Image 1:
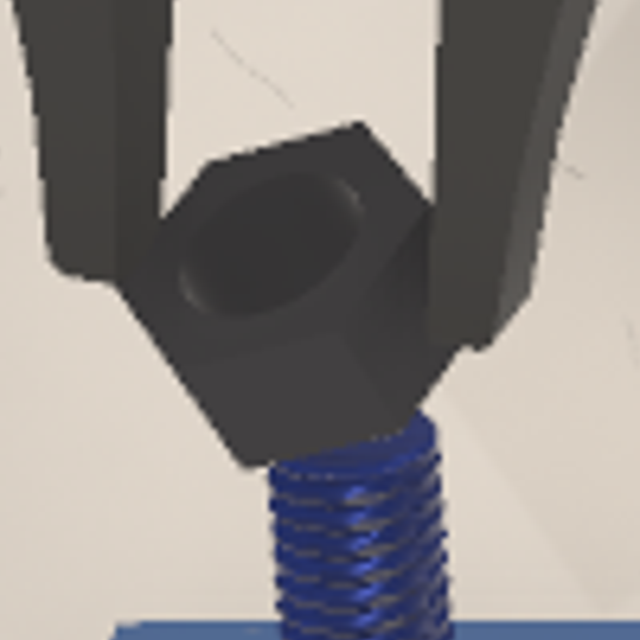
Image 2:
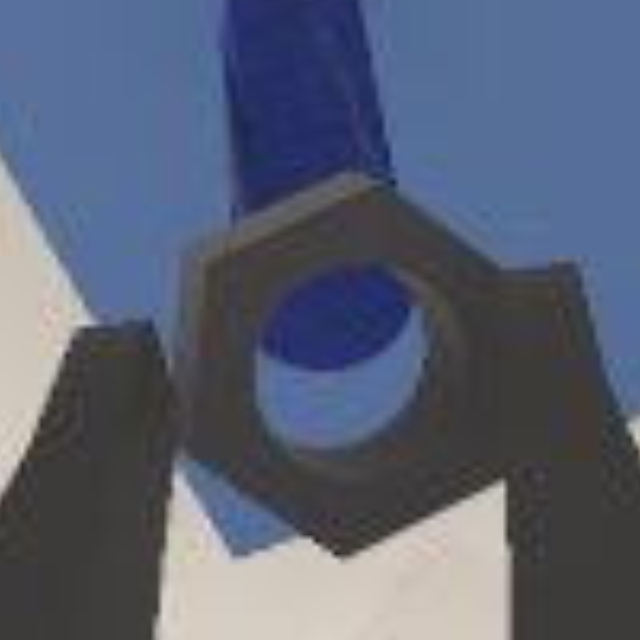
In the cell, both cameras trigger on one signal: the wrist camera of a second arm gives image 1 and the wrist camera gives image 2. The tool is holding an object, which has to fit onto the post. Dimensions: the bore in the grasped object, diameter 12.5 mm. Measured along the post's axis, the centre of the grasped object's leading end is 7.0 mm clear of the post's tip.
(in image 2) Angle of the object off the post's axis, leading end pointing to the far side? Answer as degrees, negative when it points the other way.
27
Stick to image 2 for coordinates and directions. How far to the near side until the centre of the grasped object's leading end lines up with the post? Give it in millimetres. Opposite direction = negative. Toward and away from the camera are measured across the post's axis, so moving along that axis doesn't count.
-2
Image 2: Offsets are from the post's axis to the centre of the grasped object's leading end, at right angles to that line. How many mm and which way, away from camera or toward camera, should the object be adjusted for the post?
2 mm away from the camera.
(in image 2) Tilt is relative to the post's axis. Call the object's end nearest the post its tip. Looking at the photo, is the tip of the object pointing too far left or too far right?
It's pointing too far left.
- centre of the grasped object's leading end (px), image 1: (337, 347)
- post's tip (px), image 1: (351, 432)
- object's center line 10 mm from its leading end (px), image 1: (271, 245)
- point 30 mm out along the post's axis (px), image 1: (319, 6)
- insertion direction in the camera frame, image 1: [0.00, 0.93, 0.38]
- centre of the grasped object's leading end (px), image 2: (327, 348)
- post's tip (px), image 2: (326, 305)
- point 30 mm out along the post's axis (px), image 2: (368, 626)
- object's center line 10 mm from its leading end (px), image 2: (361, 372)
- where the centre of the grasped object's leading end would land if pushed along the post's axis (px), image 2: (319, 284)
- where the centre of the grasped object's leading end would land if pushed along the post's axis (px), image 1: (344, 443)
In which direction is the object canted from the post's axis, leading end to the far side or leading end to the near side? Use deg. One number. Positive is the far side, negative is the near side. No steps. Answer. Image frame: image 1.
20
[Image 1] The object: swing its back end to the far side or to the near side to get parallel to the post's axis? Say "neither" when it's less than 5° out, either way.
far side
